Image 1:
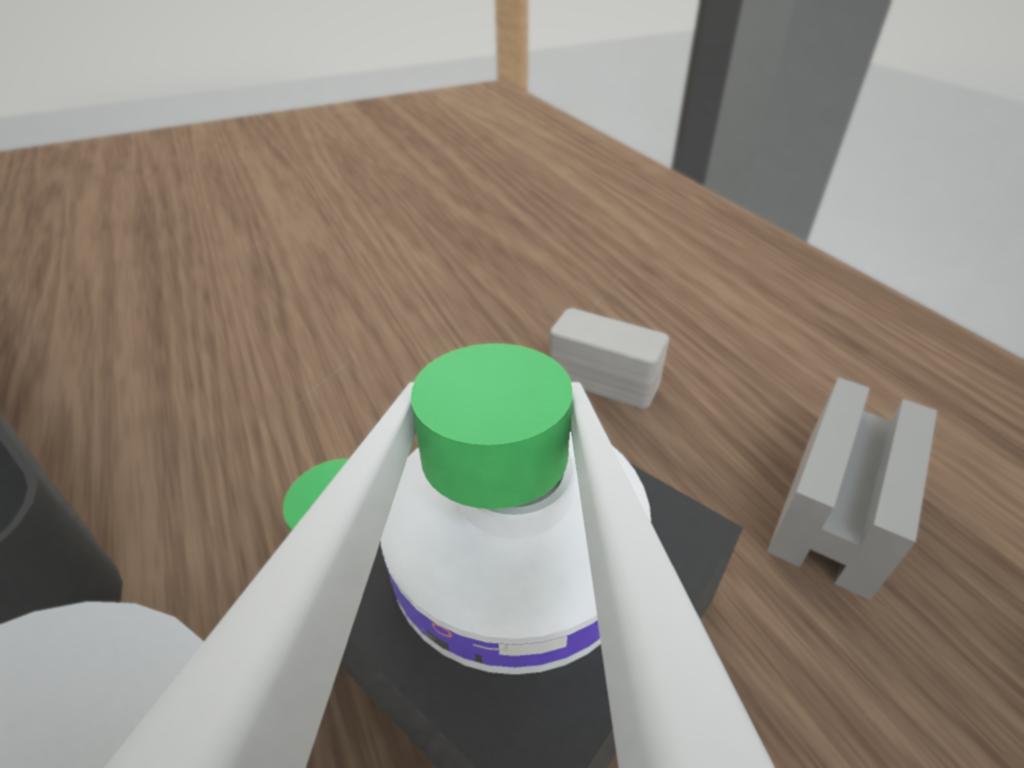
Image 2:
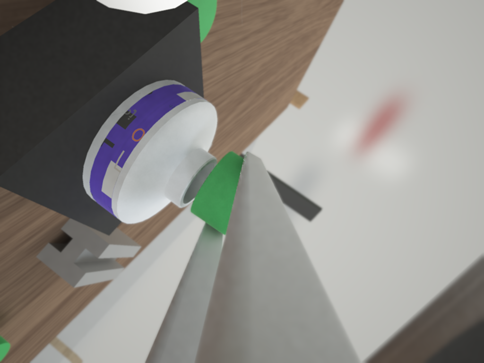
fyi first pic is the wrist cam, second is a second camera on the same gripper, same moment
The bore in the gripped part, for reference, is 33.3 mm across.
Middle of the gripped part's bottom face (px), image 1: [495, 452]
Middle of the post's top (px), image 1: [514, 466]
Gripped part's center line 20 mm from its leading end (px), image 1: [492, 390]
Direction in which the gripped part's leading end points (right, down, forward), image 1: [0.00, 0.79, 0.61]
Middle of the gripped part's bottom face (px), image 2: [212, 181]
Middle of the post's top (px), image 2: [199, 183]
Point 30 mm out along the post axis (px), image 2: [246, 217]
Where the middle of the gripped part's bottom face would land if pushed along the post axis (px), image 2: [203, 175]
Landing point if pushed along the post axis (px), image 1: [495, 466]
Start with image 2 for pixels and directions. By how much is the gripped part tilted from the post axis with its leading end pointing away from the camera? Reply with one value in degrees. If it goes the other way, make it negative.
-3
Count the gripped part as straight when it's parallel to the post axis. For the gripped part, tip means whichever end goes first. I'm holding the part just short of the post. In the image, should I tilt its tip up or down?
Up
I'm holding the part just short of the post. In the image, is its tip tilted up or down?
Down
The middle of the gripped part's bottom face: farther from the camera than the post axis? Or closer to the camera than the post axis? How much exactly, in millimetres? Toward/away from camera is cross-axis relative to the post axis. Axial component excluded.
Closer, 2 mm
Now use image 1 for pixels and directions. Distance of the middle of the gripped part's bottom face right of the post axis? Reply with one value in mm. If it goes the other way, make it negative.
-5
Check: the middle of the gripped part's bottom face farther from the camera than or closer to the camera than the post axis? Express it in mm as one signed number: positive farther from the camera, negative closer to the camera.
0
